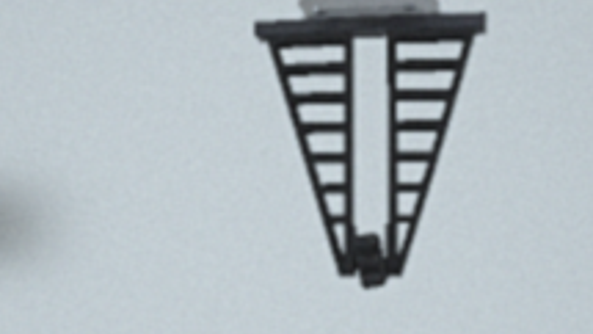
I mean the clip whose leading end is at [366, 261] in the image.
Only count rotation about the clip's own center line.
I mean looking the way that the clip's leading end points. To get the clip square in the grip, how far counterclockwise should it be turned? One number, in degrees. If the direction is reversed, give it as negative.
9
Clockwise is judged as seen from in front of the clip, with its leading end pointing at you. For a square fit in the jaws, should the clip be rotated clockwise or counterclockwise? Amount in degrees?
9 degrees clockwise
